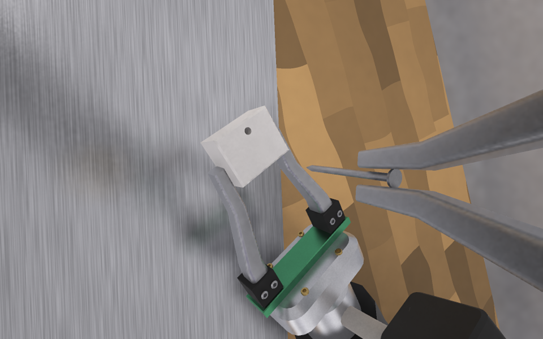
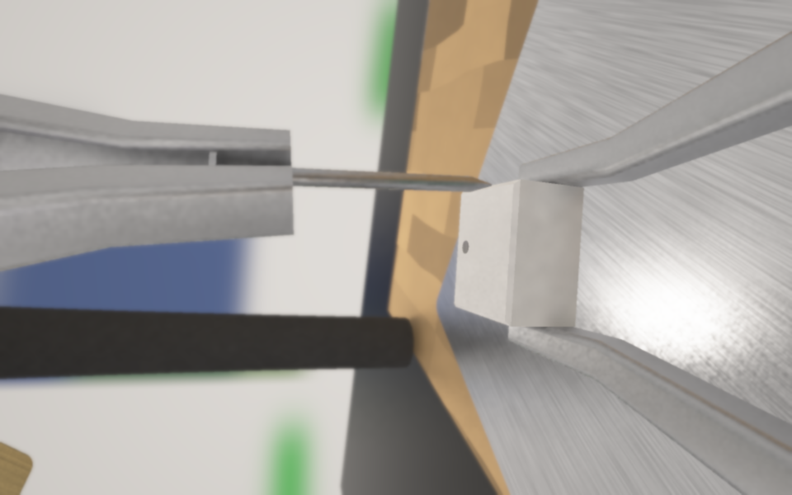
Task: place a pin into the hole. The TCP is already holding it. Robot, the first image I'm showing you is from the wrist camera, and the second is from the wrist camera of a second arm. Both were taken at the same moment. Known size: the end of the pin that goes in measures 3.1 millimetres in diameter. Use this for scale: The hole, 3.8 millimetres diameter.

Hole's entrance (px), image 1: (248, 130)
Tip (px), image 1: (306, 167)
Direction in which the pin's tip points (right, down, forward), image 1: [-0.48, -0.07, 0.88]
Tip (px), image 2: (491, 185)
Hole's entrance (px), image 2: (465, 247)
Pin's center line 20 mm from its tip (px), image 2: (396, 181)
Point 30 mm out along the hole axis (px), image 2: (361, 239)
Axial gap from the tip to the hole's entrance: 11.8 mm
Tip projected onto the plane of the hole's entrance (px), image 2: (540, 191)
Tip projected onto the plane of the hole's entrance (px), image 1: (292, 166)

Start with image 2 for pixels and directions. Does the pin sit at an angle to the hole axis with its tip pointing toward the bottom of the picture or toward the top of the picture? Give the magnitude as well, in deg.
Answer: Up, 4 deg

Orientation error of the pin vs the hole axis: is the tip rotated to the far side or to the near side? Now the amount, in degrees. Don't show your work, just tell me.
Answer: Far side, 1 deg

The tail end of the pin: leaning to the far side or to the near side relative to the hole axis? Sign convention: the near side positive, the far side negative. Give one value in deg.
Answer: +1

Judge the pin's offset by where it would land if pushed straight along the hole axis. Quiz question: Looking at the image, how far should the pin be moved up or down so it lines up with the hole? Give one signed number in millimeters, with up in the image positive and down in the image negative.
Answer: -14.9 mm

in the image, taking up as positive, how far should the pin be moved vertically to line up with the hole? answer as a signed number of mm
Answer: -14.9 mm

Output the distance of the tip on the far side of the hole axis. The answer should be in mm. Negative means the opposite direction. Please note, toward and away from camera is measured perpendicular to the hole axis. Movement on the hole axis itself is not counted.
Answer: -29.3

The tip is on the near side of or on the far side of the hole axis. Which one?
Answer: Near side
